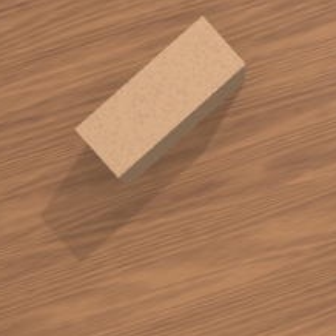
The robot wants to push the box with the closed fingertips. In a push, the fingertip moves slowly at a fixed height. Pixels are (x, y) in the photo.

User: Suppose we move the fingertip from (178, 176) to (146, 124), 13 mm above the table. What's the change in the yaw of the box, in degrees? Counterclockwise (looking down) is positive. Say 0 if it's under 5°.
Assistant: -26
